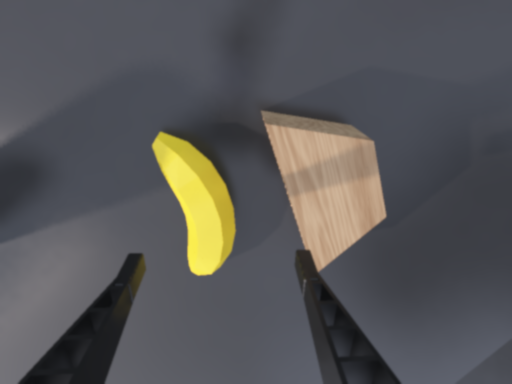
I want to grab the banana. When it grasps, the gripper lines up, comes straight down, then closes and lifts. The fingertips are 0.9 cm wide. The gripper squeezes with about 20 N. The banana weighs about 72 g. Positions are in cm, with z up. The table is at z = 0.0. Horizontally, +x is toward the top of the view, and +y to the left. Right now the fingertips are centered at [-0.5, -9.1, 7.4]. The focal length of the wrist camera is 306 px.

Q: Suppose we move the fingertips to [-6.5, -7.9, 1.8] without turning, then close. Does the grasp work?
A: No.

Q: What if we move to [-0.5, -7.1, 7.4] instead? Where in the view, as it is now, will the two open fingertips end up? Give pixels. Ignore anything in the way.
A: [109, 262] and [260, 259]

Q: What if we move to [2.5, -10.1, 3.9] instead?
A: [169, 186] and [304, 184]
